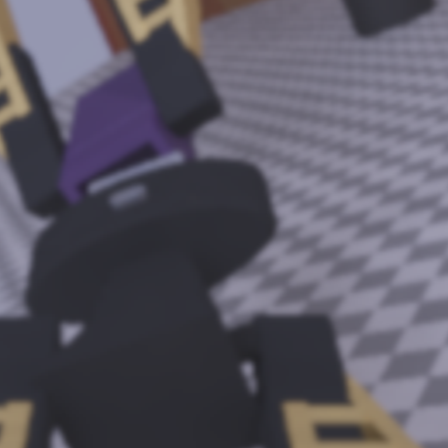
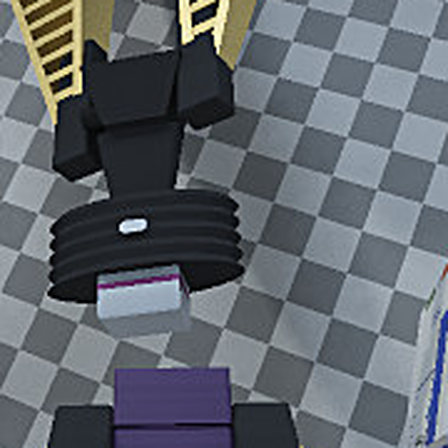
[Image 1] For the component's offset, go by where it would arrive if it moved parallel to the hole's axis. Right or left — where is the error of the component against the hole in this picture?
Right
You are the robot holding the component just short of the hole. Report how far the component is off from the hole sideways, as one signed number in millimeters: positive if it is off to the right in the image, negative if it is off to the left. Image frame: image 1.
+2.9 mm
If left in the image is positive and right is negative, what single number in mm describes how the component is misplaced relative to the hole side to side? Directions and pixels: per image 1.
-2.9 mm
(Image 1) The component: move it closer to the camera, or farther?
Farther
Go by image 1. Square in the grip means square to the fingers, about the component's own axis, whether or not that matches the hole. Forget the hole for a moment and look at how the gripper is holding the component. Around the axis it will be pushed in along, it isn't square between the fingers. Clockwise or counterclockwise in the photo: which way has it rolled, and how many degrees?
counterclockwise, 21 degrees
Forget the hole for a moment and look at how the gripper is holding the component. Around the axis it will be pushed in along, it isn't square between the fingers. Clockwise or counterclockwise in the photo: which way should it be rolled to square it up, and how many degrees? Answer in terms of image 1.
clockwise, 21 degrees
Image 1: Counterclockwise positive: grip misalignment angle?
+21°
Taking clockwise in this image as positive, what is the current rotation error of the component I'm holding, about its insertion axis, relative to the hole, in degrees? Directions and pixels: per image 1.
+12°
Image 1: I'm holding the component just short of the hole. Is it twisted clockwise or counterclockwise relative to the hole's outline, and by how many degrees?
Clockwise, 12 degrees.
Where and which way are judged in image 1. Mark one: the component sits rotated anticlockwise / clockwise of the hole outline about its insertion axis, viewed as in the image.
clockwise
